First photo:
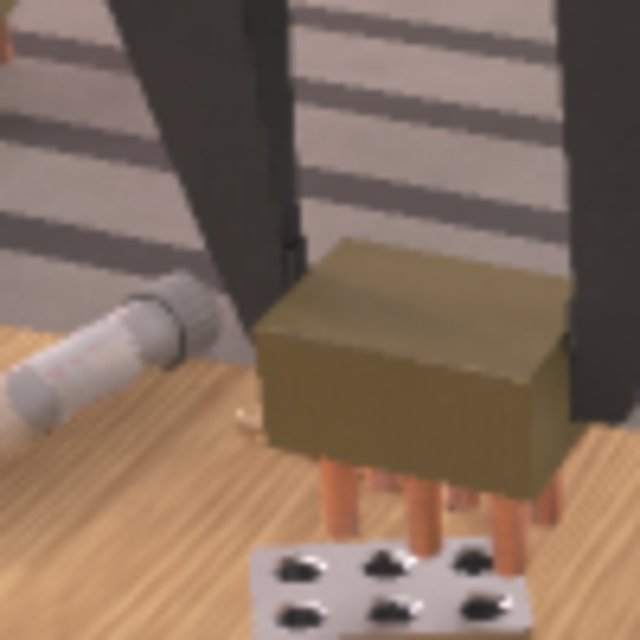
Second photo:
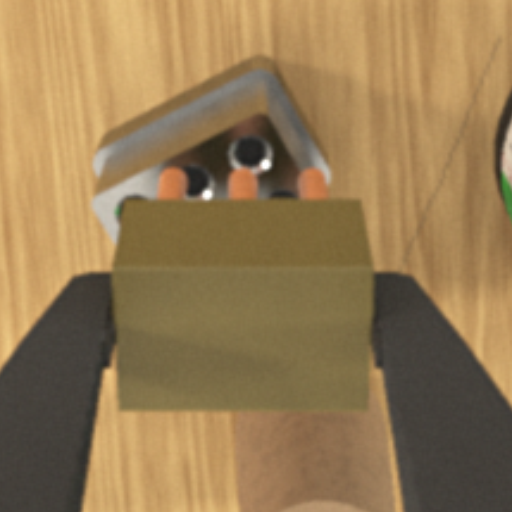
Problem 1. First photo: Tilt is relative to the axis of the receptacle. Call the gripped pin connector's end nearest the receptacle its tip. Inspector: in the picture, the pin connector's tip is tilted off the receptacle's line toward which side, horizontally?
Right

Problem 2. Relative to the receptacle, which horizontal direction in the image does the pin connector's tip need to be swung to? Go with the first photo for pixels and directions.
Left

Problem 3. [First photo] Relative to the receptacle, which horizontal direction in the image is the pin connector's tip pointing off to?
Right

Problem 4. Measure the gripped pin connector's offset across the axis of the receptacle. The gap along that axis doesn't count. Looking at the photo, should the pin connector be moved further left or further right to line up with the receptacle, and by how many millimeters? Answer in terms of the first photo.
Further left, 8 mm

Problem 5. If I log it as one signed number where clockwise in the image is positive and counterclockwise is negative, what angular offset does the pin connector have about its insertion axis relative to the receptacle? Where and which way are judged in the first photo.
28.9°

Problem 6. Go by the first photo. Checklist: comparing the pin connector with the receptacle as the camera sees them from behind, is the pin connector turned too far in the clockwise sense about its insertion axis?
Yes

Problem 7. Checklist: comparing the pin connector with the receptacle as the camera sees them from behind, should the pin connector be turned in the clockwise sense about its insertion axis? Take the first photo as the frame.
No

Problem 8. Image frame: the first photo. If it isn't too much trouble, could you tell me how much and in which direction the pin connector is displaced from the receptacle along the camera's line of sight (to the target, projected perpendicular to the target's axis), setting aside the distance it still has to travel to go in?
1 mm away from the camera

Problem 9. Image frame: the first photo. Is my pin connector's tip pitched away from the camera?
Yes.

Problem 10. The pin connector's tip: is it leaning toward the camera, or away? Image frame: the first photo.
away
